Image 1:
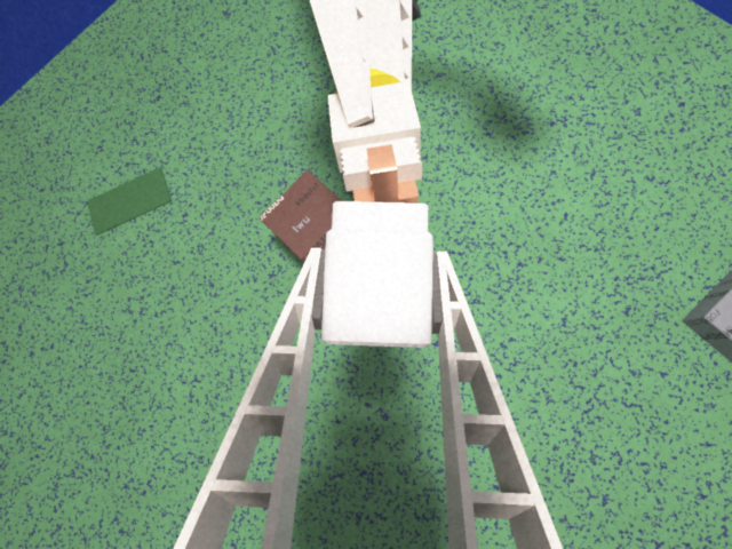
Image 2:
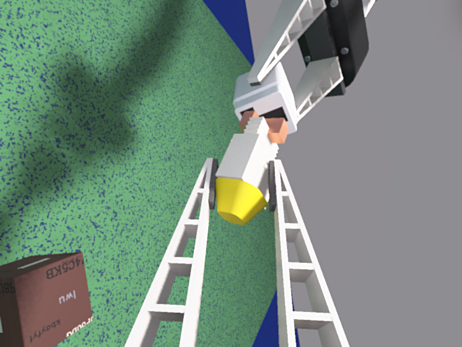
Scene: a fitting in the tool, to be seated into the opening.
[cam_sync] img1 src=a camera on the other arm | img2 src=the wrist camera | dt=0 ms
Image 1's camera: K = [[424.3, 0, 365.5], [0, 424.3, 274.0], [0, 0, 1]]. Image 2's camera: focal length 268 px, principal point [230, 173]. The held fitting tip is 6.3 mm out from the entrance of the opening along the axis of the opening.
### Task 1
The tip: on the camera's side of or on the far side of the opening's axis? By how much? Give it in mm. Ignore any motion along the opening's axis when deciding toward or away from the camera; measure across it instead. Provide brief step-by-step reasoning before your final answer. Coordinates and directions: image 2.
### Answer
Image 2: tip at [268, 123], opening at [266, 121]
Image 1: tip at [386, 193], opening at [380, 215]
Let g be the gap along the axis, d the offset away from image 2's camera, and s the offset to the right in image 2
s ≈ 1.4 mm
In image 2 it looks 1.4 mm out along the axis: 0.53 g + 0.85 d - 0.01 s = 1.4
In image 1 it looks 6.7 mm out along the axis: 0.96 g - 0.09 d + 0.25 s = 6.7
Solving: g = 6.4 mm, d = -2.3 mm
So: 2.3 mm to the camera's side

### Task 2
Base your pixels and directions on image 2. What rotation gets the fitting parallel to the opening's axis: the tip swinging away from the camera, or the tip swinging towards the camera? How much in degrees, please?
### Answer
17° away

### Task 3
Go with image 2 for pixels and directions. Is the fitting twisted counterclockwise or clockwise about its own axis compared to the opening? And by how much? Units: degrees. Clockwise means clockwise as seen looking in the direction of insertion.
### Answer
4° clockwise

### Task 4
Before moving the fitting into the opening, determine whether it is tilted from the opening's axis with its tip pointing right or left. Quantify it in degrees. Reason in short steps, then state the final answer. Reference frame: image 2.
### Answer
Tip at [268, 123]
50 mm back along its center line: [235, 207]
If it were straight, that would be at [272, 192]
The difference has a component of 38.9 px left
At about 2.37 px/mm, that's 38.9 / 2.37 = 16.4 mm
Its tail end leans asin(16.4 / 50) = 19° that way, so its tip points right
So: 19° right

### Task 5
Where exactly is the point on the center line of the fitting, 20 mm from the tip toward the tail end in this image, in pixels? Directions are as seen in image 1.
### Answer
[378, 148]

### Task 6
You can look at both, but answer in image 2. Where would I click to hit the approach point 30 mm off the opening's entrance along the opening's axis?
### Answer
[267, 155]

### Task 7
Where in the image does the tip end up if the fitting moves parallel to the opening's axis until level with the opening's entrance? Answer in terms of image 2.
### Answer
[268, 117]

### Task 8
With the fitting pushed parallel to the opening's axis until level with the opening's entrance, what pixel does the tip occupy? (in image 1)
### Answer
[385, 213]

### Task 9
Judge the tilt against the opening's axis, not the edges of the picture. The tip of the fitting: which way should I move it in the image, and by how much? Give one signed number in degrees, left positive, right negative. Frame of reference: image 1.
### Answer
9°

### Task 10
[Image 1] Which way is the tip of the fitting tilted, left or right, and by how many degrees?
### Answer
Right, 9 degrees
